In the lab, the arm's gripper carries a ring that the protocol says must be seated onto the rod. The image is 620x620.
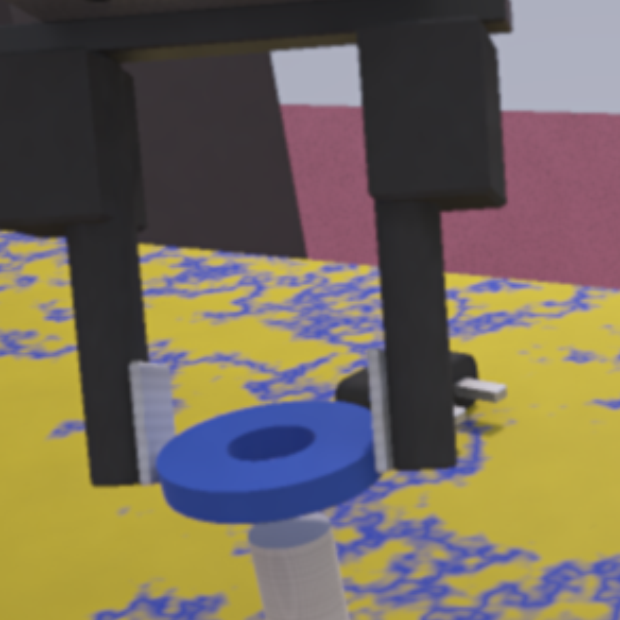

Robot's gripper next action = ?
It's lined up and straight, so slide it straight on.
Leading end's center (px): (277, 474)
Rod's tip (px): (289, 529)
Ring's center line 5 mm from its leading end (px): (272, 450)
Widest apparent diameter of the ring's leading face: 227 px
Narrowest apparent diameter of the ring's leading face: 87 px
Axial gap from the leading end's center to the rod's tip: 0.0115 m
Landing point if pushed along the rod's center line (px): (289, 529)
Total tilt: 0 deg
